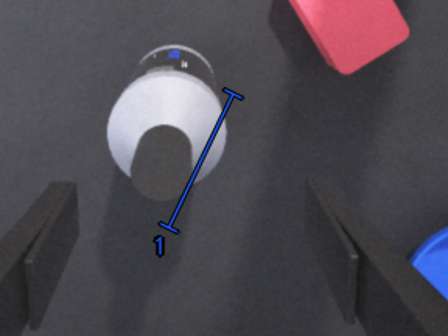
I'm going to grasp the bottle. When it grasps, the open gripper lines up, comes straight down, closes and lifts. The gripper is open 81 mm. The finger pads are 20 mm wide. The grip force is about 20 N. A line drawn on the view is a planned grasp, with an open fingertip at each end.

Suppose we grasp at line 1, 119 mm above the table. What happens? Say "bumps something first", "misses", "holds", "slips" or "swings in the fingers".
slips
